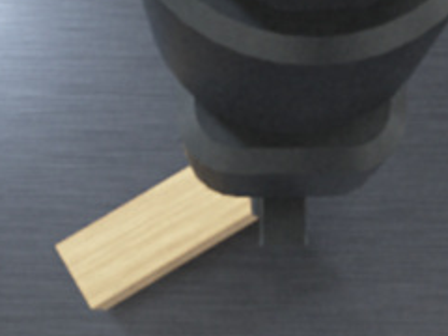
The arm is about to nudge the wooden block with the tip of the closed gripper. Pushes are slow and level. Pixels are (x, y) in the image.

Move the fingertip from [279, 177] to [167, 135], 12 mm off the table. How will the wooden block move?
It slides, and turns counterclockwise by about 35° (seen from above).
